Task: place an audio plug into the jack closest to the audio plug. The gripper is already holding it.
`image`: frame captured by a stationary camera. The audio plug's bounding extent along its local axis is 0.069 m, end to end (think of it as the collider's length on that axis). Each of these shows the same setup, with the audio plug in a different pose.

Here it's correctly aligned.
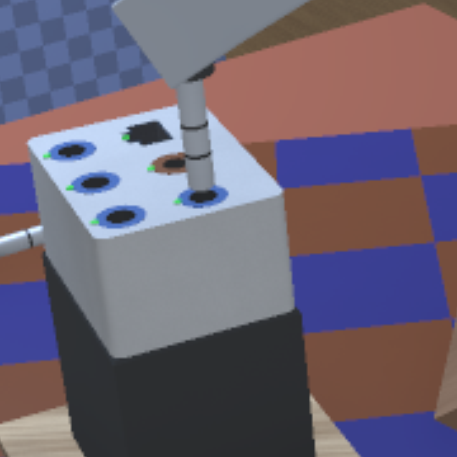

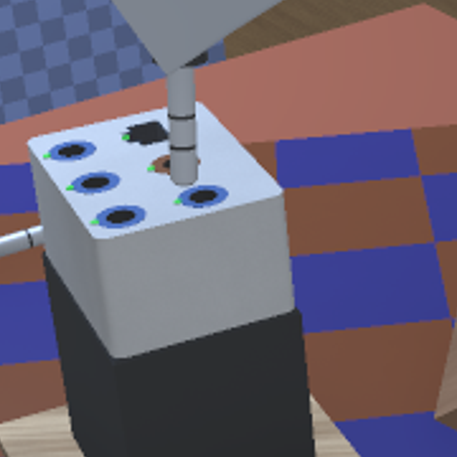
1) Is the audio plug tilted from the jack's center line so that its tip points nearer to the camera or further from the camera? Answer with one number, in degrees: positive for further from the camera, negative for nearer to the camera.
-6
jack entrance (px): (203, 196)

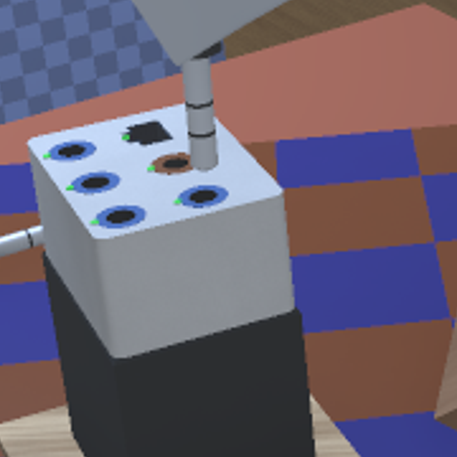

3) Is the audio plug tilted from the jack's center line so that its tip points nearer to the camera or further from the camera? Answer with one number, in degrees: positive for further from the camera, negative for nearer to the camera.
1
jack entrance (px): (203, 196)

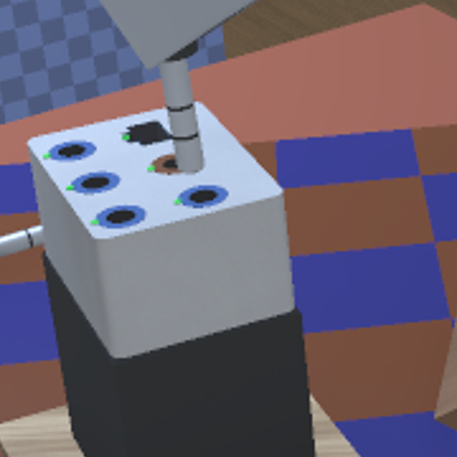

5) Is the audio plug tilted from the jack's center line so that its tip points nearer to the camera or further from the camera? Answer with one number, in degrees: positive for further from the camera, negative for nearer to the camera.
-1
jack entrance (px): (203, 196)

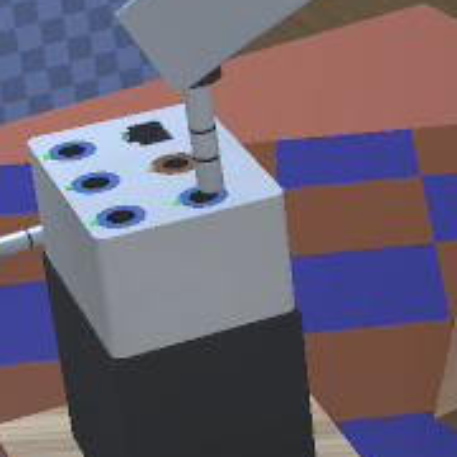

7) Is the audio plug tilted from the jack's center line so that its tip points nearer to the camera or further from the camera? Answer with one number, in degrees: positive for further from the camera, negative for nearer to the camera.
2
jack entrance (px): (203, 196)

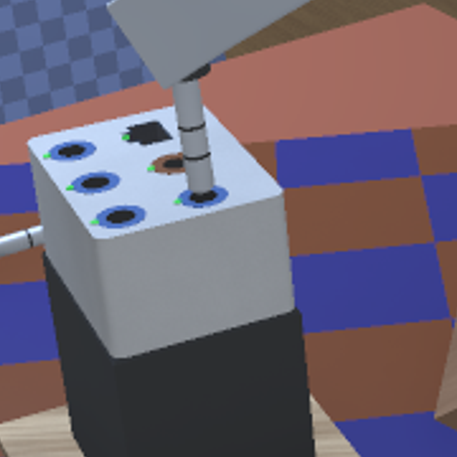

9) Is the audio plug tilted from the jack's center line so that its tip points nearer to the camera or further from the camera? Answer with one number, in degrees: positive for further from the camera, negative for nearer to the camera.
-2
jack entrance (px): (203, 196)

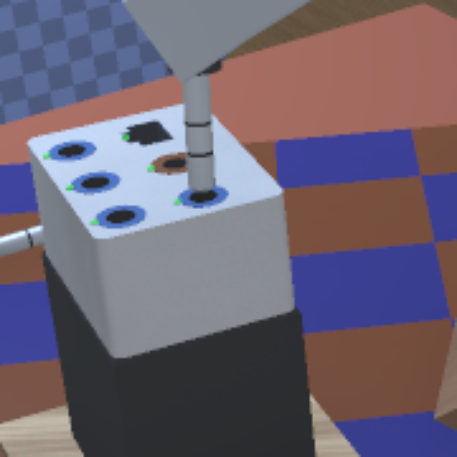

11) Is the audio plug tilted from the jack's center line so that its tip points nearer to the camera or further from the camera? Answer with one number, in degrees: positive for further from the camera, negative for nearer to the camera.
-6
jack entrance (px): (203, 196)

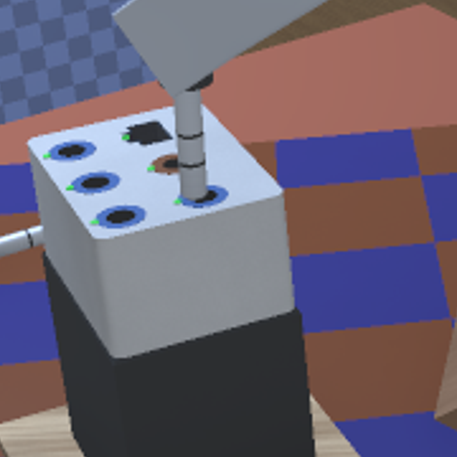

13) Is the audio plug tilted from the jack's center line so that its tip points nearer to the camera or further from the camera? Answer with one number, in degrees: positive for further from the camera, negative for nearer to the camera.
1
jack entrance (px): (203, 196)
